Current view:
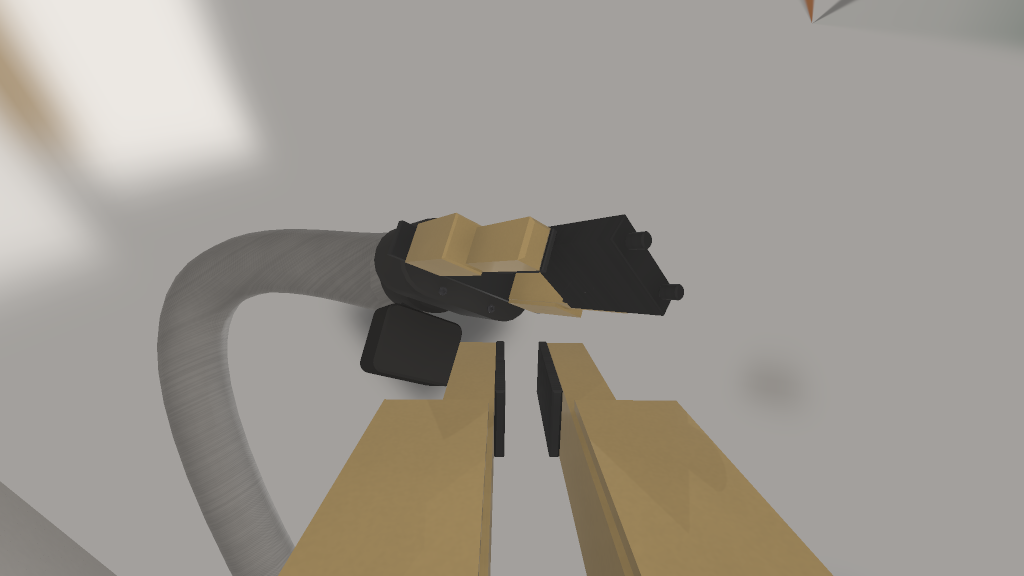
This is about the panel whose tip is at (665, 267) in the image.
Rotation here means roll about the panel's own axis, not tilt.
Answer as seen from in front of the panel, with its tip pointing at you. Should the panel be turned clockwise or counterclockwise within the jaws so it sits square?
Counterclockwise
